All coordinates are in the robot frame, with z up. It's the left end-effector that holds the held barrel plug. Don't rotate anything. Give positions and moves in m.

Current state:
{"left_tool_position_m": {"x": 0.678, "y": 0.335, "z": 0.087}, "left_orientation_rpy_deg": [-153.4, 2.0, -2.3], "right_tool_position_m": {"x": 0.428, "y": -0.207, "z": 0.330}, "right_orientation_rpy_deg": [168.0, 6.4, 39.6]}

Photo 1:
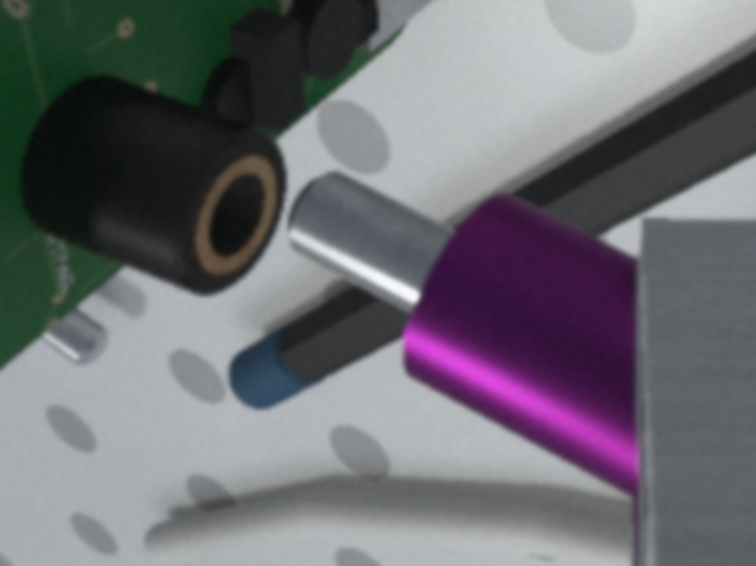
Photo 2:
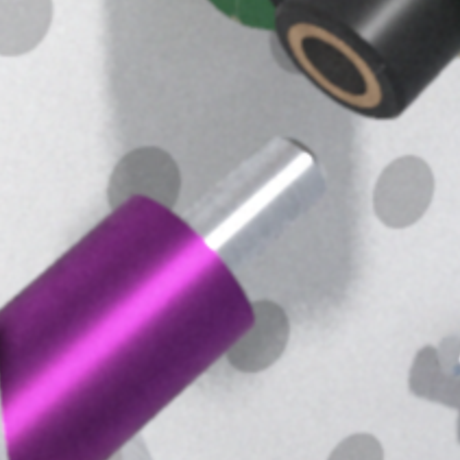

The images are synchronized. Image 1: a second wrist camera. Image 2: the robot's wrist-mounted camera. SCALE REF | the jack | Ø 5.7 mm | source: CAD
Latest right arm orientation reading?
[168.0, 6.4, 39.6]
